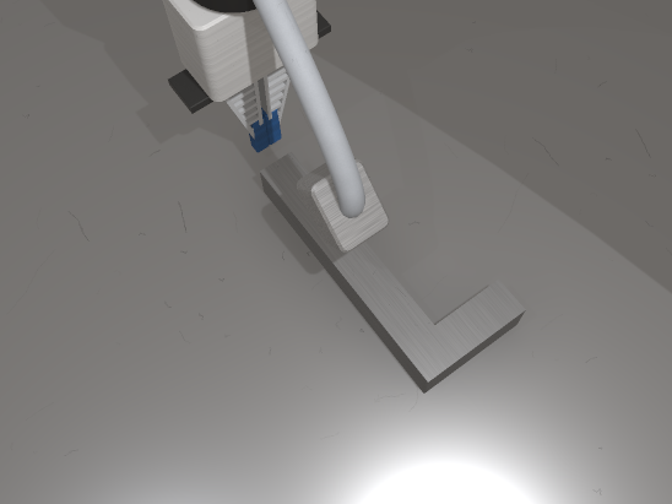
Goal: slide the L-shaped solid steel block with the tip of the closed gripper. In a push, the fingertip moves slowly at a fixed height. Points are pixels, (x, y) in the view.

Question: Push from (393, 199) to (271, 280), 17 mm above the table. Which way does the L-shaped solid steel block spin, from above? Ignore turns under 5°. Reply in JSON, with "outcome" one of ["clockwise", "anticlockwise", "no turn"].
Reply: {"outcome": "anticlockwise"}
